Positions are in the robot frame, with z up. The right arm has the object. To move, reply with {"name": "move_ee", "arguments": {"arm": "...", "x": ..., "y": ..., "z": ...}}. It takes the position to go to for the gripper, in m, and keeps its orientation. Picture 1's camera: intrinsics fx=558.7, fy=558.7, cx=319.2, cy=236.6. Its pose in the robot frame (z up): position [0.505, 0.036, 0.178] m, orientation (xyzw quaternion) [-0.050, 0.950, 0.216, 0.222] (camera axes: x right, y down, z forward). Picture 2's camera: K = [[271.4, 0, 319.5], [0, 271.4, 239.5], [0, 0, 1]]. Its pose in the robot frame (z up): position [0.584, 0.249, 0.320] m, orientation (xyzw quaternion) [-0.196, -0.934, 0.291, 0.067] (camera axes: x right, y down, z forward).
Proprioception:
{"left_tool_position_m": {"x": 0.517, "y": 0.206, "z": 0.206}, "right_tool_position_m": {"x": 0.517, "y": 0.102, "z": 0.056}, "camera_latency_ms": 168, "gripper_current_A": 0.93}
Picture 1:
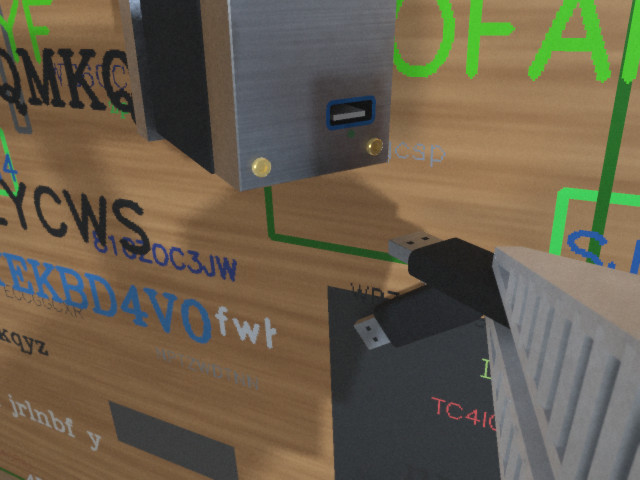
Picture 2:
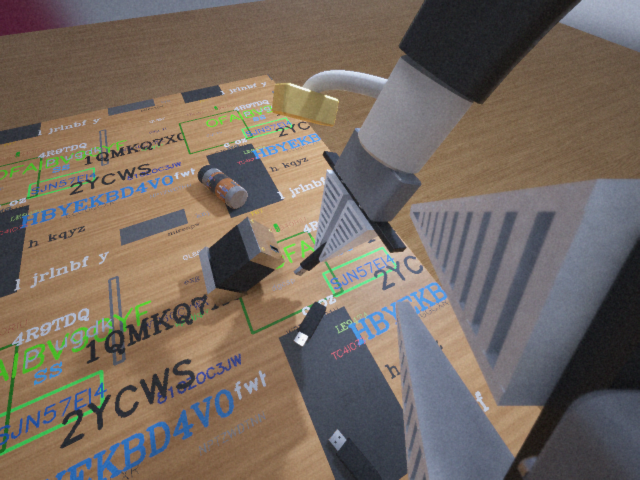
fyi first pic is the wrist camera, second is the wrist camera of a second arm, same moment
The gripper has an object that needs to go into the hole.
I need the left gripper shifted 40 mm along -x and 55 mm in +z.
{"name": "move_ee", "arguments": {"arm": "left", "x": 0.477, "y": 0.206, "z": 0.261}}
